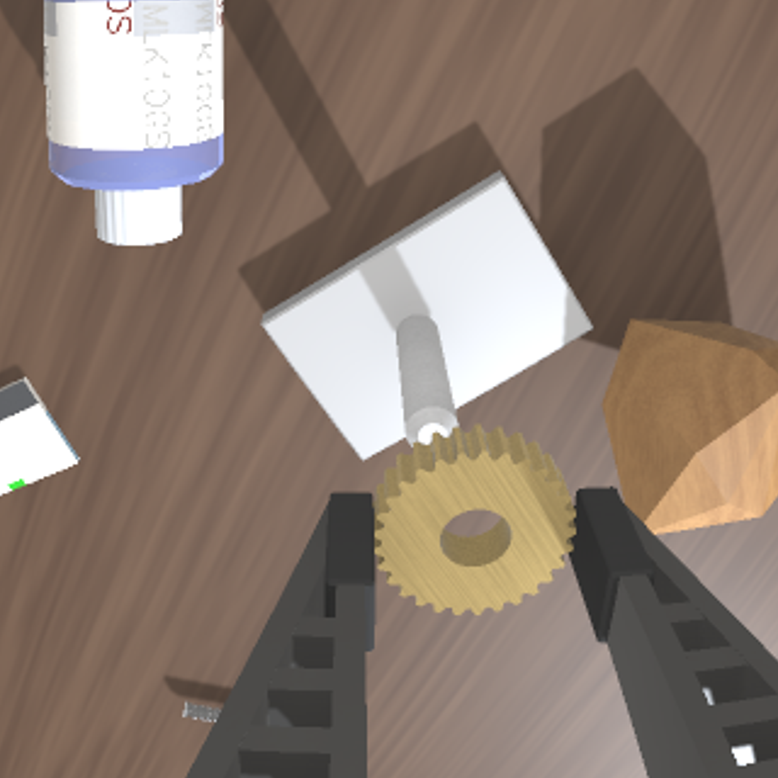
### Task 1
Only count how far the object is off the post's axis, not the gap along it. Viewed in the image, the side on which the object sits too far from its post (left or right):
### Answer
Right
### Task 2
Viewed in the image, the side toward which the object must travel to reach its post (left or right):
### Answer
Left
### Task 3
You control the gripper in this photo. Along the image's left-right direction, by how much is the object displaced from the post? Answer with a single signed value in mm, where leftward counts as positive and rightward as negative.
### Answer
-3.6 mm
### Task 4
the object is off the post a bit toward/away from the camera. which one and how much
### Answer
toward, 2.4 mm
